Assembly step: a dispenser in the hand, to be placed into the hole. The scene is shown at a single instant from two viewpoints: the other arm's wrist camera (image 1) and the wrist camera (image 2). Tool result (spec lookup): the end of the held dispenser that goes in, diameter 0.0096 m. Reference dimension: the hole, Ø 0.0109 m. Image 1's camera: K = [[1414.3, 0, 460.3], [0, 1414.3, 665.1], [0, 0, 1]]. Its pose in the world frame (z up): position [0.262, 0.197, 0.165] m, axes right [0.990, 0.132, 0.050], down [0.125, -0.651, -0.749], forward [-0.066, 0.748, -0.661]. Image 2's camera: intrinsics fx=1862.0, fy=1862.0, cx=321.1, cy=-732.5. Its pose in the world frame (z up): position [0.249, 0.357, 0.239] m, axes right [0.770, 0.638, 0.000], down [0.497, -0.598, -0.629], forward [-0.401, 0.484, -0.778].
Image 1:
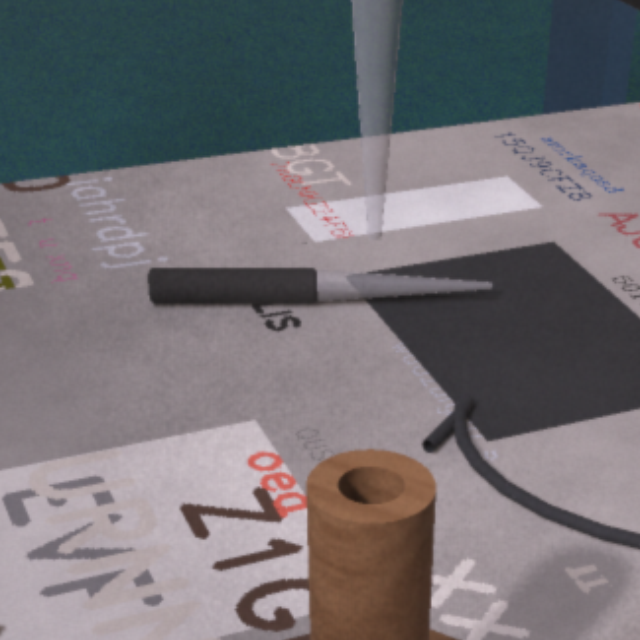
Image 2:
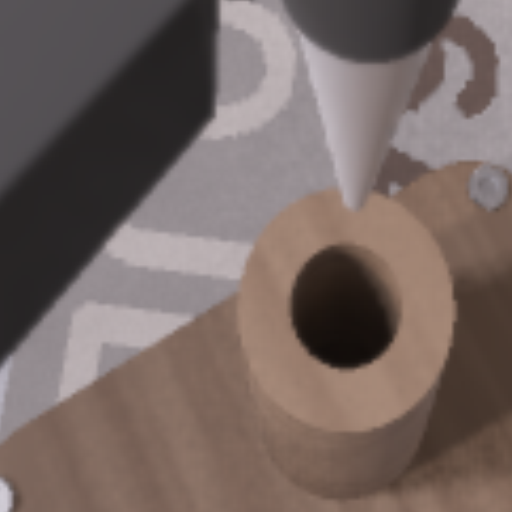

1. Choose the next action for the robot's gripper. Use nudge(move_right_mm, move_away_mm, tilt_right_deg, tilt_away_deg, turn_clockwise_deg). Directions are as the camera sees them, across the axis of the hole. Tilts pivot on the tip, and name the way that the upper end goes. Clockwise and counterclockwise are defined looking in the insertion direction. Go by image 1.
nudge(-0.1, -0.4, 0, 0, 0)
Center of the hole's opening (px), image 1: [371, 485]
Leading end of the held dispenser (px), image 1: [374, 237]
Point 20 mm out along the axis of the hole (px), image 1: [372, 376]
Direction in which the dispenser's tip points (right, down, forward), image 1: [-0.05, 0.75, 0.66]
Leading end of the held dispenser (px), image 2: [355, 197]
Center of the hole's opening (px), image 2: [345, 305]
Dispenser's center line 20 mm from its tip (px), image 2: [359, 130]
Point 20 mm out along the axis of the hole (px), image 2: [348, 261]
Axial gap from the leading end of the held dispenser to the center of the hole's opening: 42.1 mm
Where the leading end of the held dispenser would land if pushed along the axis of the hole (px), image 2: [349, 301]
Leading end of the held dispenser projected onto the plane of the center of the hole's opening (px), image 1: [372, 483]
